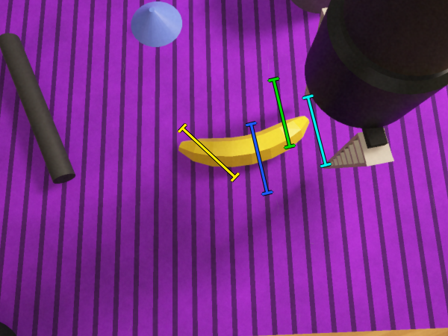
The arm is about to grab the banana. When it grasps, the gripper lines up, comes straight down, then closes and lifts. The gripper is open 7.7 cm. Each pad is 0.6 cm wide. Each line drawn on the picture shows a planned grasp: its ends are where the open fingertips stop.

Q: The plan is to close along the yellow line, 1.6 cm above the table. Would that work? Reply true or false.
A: false
